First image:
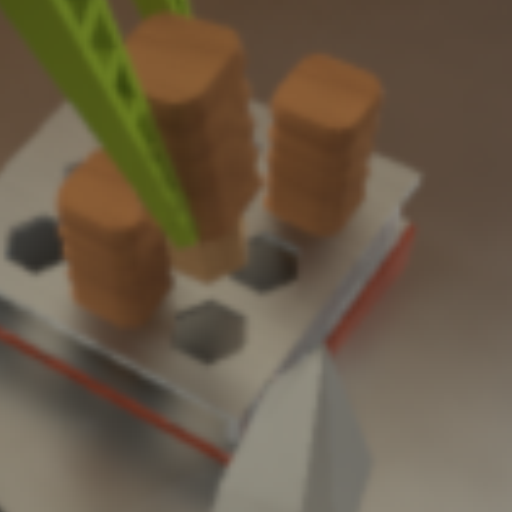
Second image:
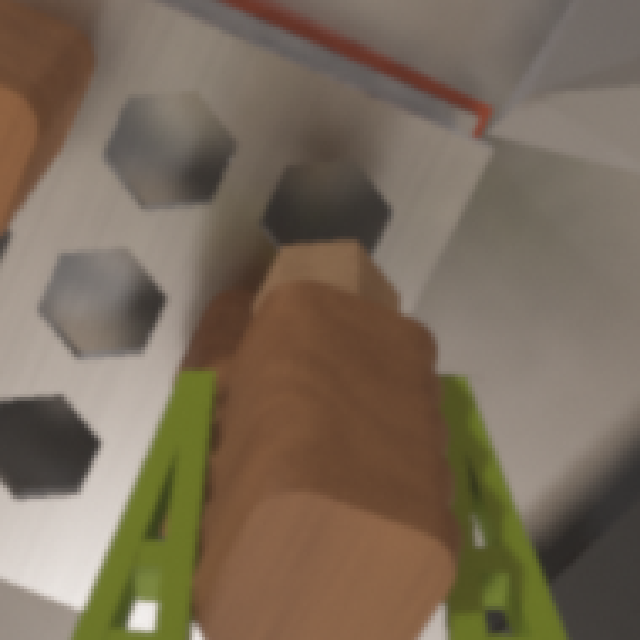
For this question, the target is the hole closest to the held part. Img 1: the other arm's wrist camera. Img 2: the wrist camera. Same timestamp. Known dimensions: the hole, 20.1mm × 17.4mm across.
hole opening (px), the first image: (209, 331)
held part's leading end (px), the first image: (210, 253)
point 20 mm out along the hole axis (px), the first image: (210, 277)
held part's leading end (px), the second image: (326, 295)
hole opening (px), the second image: (326, 218)
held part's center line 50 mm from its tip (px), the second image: (324, 588)
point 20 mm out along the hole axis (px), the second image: (325, 271)
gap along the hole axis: 2.82 cm
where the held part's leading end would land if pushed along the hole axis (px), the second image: (327, 218)
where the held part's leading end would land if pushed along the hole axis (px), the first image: (210, 332)
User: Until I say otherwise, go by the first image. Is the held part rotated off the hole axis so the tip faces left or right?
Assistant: right
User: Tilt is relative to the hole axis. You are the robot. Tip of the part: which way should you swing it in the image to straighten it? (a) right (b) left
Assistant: b
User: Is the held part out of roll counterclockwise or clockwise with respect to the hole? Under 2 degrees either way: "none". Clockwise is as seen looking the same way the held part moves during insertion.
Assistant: none
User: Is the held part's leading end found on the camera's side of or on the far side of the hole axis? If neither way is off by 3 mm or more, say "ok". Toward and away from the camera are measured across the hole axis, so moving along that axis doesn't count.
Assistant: ok
